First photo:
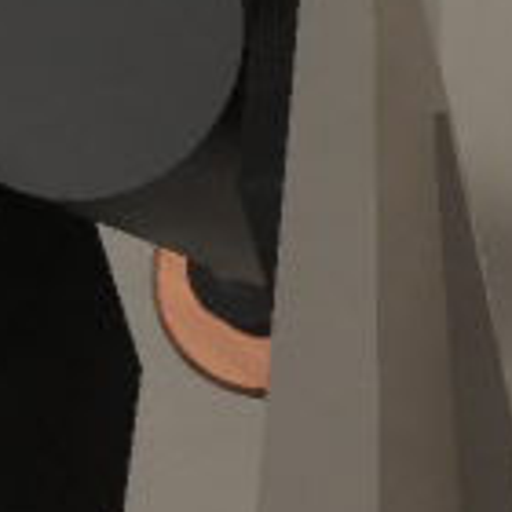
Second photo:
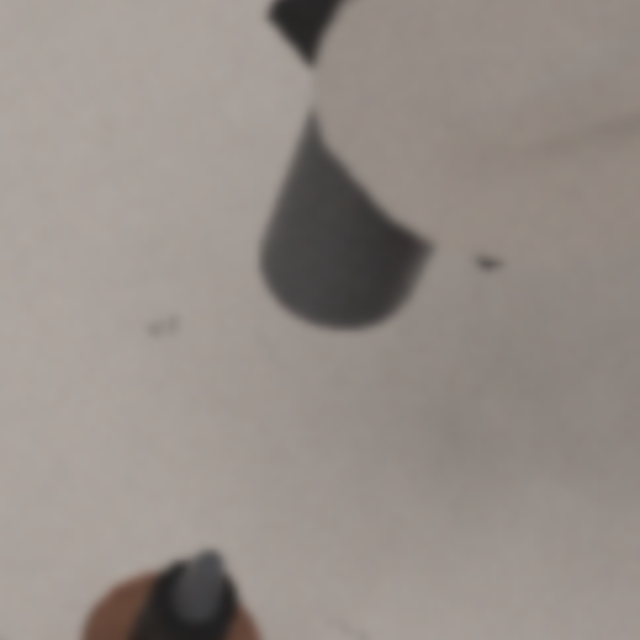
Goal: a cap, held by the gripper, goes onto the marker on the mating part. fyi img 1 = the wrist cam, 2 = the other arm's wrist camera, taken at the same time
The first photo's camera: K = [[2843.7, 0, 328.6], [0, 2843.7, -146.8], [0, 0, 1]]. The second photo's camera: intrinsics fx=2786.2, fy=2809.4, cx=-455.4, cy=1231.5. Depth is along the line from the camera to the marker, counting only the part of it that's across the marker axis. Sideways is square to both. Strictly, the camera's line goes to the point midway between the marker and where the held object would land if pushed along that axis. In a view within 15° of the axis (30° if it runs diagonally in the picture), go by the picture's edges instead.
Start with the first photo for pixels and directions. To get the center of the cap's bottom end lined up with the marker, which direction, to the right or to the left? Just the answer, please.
Left
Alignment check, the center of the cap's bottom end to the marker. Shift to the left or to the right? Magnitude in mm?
Left, 8.0 mm
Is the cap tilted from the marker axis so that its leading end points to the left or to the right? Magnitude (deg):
0°
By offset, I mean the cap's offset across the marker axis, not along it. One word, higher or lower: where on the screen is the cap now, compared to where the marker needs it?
higher
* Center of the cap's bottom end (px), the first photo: (284,169)
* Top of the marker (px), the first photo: (228,256)
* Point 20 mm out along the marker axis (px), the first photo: (159,227)
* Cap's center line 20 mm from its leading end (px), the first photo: (207,118)
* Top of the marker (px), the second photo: (210,563)
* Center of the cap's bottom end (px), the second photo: (338,262)
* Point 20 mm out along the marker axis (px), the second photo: (269,423)
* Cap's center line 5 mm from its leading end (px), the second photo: (357,218)
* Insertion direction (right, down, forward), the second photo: [0.01, 0.28, 0.96]
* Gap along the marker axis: 28.5 mm
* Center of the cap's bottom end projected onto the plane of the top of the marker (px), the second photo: (246,479)
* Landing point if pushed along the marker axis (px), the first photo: (362,221)
